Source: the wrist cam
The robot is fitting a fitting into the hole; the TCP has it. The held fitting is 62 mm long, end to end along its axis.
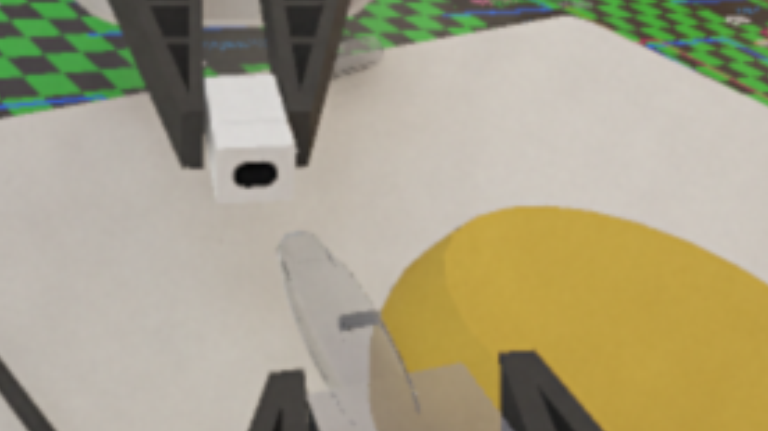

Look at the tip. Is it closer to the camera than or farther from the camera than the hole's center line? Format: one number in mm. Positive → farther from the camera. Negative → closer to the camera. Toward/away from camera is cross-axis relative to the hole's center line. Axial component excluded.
0

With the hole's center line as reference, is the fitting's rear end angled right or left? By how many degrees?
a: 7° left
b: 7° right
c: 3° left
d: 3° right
b

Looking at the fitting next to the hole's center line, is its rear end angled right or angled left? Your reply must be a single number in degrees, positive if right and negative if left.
7

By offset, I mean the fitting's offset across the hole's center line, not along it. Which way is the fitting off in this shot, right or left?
It's off to the right.

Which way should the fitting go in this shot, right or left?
It should go left.

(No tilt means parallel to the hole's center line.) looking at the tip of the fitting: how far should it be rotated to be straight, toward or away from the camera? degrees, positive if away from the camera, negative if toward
-4°

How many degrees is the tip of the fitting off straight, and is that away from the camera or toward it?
4°, away from the camera
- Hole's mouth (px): (255, 174)
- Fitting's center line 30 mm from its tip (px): (367, 378)
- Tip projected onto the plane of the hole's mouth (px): (276, 167)
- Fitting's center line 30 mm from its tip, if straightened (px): (338, 404)
